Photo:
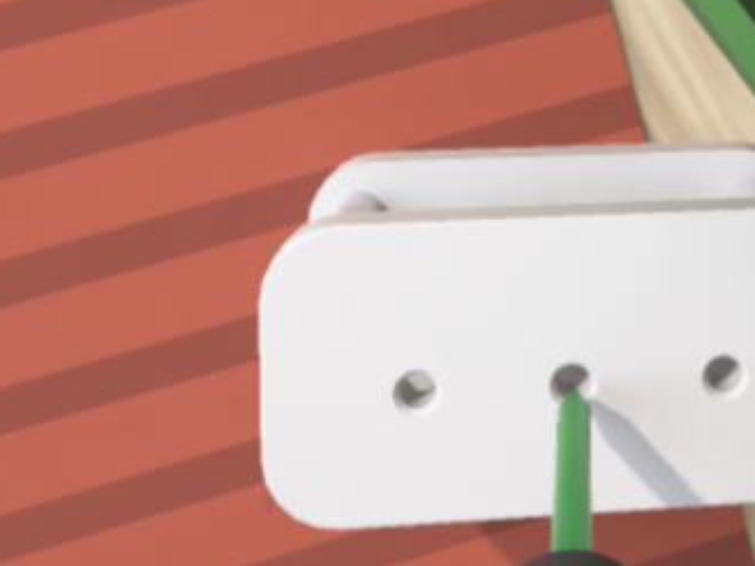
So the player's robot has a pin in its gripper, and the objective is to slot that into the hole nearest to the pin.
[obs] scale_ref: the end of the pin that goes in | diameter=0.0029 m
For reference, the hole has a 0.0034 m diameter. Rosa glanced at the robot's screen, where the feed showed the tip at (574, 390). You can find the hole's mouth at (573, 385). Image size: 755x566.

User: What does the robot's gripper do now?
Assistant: It's lined up and straight, so slide it straight in.
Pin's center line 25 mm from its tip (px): (571, 539)
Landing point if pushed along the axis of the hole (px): (574, 384)
